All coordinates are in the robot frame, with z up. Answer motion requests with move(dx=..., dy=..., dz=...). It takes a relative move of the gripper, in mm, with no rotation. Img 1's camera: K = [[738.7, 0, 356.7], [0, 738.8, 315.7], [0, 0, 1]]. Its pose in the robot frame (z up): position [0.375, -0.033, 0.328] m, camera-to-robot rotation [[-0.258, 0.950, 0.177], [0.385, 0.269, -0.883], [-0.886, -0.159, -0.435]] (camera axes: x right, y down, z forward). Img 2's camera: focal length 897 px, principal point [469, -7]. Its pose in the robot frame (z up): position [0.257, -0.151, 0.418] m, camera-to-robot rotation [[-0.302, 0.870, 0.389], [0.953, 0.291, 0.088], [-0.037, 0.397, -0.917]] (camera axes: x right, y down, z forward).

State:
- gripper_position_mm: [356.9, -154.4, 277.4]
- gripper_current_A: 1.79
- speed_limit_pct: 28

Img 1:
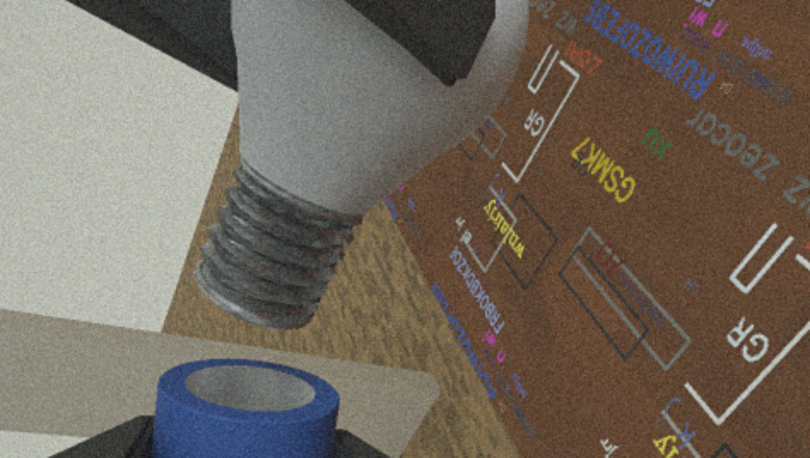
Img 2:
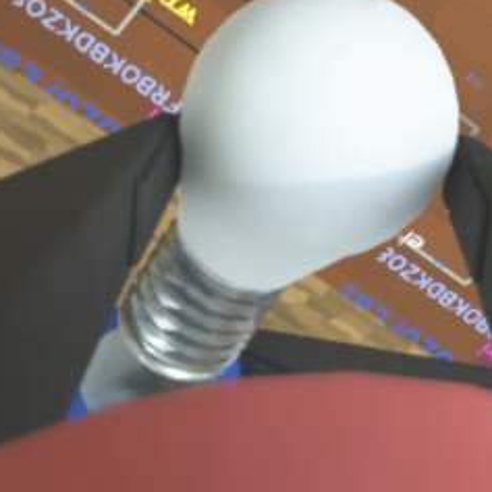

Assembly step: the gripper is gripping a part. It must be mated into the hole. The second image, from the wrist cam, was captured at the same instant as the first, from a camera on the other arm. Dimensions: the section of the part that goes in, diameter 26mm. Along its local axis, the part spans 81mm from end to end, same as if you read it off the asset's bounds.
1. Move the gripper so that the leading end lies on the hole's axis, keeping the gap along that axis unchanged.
move(dx=-0.4, dy=-4.5, dz=-3.1)
